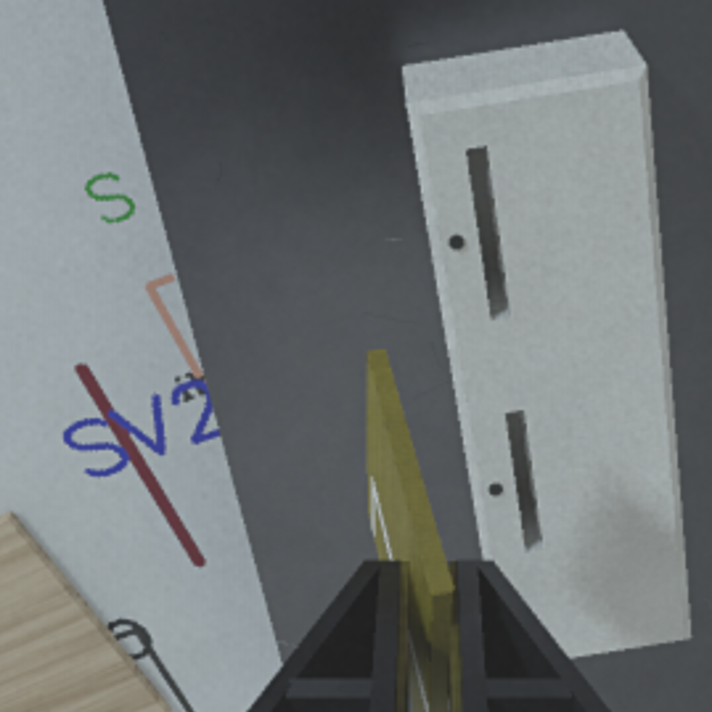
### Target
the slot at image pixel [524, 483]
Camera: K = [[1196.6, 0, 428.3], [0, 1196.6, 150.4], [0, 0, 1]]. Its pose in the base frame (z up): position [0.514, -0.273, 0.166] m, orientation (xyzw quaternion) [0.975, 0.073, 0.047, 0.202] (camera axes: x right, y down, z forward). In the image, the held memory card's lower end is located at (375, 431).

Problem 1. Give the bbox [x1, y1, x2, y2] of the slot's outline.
[504, 409, 543, 553]

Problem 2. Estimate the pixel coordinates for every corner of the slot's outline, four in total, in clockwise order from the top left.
(504, 413), (524, 409), (543, 550), (525, 553)

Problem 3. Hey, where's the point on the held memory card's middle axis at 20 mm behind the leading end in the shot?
(412, 574)

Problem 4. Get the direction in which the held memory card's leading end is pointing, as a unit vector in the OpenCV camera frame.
[-0.22, -0.51, 0.83]

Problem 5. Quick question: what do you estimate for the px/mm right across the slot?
7.2

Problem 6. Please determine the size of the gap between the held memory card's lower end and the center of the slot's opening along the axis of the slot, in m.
0.0213

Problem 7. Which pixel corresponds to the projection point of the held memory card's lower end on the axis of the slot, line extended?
(548, 598)

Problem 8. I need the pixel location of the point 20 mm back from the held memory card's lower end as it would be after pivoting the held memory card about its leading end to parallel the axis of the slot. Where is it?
(380, 558)

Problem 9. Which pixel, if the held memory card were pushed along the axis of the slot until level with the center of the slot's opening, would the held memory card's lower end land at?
(372, 329)

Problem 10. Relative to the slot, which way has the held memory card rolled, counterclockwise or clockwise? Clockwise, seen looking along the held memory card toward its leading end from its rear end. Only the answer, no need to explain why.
Clockwise

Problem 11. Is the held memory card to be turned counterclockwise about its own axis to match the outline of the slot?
Yes

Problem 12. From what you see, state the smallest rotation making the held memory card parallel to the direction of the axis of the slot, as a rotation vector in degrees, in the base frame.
[-6, -10, 0]

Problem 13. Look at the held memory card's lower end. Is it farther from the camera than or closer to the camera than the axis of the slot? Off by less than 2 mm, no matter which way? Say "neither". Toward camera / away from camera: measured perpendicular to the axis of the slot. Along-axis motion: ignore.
Closer

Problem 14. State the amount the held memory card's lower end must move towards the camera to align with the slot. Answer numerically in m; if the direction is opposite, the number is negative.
-0.0279

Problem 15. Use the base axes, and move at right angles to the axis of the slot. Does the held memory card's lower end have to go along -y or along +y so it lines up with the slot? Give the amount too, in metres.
0.0221 m -y

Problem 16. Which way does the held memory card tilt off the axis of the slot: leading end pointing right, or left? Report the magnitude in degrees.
8.0 degrees left

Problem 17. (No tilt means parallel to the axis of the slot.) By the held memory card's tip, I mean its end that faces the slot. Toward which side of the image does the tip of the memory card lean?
Left

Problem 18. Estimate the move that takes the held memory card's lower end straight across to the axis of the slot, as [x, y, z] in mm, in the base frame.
[24.5, -22.1, 0.0]

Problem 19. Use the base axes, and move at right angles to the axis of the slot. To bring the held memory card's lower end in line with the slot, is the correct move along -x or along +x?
+x

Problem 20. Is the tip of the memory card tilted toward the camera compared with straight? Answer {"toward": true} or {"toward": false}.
{"toward": true}
